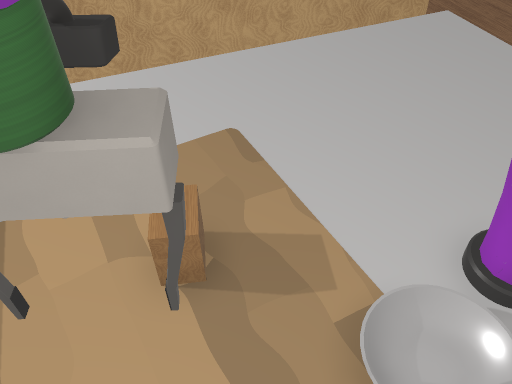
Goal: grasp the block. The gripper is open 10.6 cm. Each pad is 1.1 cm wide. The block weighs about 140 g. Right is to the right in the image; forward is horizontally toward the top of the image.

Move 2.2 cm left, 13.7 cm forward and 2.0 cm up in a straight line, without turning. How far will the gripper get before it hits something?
All the way
